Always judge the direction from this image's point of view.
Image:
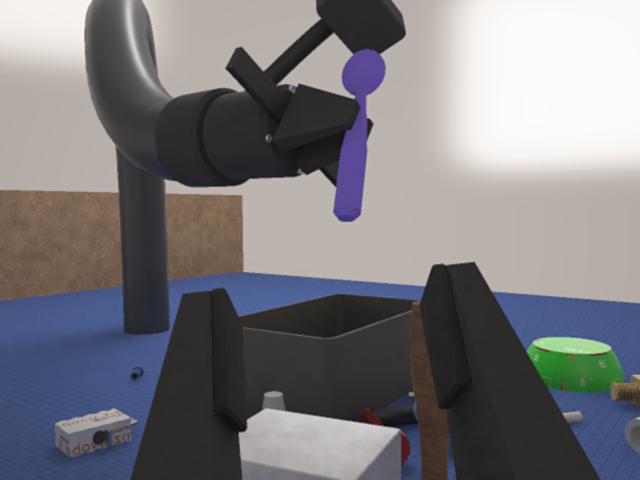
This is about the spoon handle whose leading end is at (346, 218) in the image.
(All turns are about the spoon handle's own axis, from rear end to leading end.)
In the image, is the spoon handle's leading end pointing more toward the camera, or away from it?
Toward
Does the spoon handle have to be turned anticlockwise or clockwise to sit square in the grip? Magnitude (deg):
Anticlockwise, 22 degrees
